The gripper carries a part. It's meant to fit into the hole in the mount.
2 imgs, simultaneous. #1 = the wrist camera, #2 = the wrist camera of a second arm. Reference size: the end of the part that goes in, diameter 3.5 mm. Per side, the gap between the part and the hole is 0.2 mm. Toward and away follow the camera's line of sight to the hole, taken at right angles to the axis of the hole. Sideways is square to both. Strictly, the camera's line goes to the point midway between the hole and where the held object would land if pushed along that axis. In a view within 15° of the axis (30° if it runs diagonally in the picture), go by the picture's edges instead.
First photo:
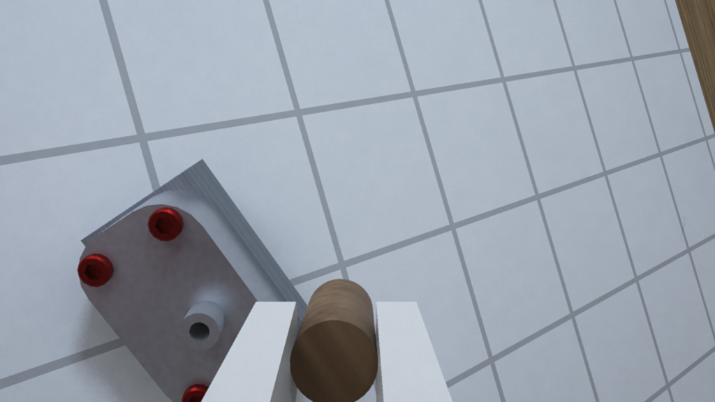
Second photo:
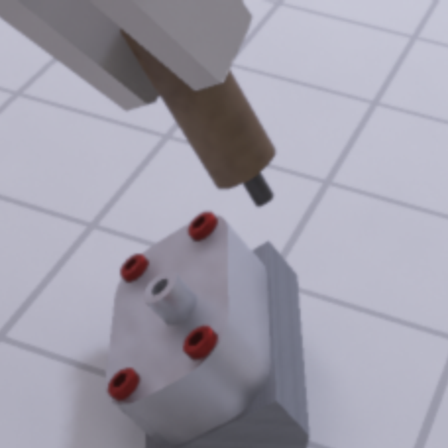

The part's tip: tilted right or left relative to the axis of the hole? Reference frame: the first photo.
Right
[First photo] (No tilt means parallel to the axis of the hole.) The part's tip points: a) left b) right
b
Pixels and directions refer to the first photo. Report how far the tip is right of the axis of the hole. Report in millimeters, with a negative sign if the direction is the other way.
23.5
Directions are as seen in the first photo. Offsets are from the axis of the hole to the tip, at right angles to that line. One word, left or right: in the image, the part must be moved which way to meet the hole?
left
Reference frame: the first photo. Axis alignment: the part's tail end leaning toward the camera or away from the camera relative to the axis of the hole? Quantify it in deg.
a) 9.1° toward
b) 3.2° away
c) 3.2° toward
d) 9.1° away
a
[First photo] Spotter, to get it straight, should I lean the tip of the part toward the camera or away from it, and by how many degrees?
Toward the camera, 9.1°
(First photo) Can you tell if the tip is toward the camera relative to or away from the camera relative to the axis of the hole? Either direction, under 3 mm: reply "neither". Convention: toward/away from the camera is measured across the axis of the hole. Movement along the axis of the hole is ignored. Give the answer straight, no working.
Toward
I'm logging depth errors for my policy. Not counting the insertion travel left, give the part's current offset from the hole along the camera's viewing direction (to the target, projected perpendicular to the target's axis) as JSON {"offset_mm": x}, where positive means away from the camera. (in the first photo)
{"offset_mm": -17.3}
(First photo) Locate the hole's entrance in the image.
x=199, y=331
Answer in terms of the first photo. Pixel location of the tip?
x=341, y=302
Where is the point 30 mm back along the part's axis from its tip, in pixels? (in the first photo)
x=335, y=354
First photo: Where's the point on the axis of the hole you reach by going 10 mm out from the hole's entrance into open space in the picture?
x=186, y=356
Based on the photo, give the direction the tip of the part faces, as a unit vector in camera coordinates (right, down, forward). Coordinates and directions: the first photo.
[0.00, -0.06, 1.00]
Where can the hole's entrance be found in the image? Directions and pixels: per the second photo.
x=159, y=286
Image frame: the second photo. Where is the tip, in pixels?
x=265, y=200
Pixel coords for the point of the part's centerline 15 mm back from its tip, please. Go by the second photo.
x=217, y=121
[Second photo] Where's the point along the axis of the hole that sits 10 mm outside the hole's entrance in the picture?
x=125, y=250
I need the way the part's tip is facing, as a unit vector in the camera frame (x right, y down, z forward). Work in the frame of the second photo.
[0.52, 0.68, 0.52]
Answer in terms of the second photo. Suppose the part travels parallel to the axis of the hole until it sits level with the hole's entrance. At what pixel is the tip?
x=292, y=235
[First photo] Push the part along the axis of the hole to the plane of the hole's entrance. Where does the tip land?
x=341, y=285
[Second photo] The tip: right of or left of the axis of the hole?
Right
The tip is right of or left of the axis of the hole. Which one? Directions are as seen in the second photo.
Right
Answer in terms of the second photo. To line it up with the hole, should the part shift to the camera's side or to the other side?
the other side
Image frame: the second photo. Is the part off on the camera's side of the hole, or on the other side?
the camera's side
